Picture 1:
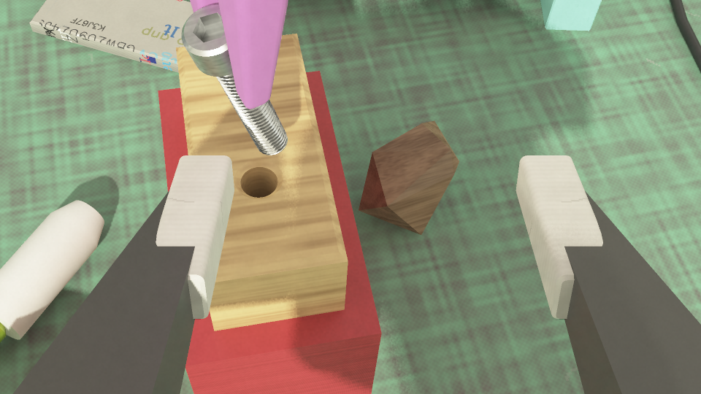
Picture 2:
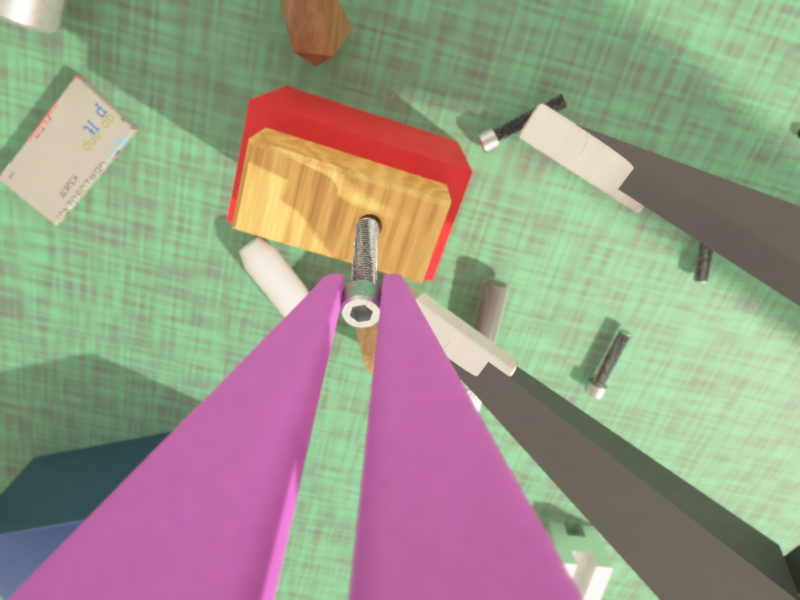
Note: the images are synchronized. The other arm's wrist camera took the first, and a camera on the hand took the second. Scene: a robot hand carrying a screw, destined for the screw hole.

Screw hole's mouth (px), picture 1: [258, 178]
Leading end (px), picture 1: [272, 141]
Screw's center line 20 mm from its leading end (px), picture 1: [240, 82]
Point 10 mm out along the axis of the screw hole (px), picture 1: [256, 147]
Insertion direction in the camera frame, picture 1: [-0.04, 0.55, 0.84]
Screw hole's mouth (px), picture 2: [369, 227]
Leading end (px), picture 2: [367, 226]
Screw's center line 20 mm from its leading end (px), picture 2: [364, 272]
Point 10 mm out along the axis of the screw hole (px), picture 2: [367, 238]
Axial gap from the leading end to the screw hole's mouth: 9.9 mm
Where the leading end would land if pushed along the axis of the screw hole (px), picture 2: [369, 215]
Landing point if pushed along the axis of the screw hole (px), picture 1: [274, 172]
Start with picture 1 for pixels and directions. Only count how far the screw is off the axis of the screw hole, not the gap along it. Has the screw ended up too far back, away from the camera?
Yes
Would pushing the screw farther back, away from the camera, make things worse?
Yes
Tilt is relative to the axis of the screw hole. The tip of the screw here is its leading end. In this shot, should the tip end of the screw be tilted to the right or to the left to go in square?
It should be tilted to the left.
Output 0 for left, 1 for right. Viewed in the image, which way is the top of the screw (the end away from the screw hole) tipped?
0
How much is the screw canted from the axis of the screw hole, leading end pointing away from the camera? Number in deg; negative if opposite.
+6.5
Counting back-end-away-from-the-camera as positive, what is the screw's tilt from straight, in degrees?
-6.5 degrees
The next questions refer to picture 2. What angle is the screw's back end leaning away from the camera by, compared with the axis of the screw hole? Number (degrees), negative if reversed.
+14.2
